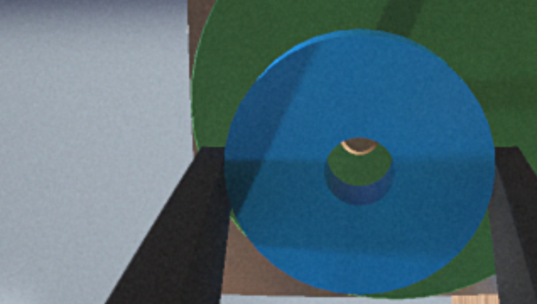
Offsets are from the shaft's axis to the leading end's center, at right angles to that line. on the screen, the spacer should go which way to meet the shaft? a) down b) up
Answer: b

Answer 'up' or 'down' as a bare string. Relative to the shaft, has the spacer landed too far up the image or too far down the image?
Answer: down
